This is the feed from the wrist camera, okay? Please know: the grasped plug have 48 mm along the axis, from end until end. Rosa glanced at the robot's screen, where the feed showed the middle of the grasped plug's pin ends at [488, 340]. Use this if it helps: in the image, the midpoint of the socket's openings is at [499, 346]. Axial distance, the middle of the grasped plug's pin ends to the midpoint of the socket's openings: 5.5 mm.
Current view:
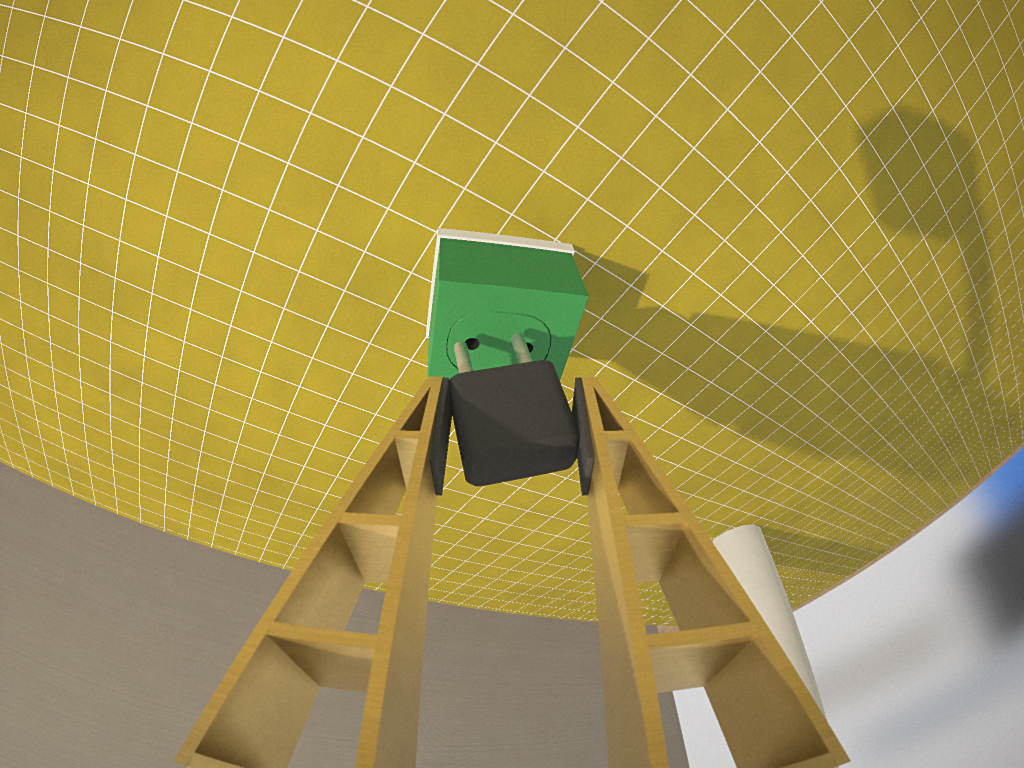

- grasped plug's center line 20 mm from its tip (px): [501, 386]
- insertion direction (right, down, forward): [-0.10, -0.69, 0.71]

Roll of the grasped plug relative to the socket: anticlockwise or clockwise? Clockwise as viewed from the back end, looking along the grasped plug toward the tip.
anticlockwise

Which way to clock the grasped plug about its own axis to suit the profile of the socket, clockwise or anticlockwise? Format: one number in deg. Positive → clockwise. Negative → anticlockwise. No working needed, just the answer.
11

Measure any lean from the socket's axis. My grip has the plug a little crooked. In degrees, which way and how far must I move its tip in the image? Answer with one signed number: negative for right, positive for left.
-7°

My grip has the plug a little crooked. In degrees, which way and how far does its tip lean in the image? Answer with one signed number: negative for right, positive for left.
7°

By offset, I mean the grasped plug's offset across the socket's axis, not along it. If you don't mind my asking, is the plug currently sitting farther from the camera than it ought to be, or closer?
closer

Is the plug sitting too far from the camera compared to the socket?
No

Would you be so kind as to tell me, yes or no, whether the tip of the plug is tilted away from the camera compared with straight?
No

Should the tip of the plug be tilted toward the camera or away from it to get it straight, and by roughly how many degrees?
Away from the camera, 7°
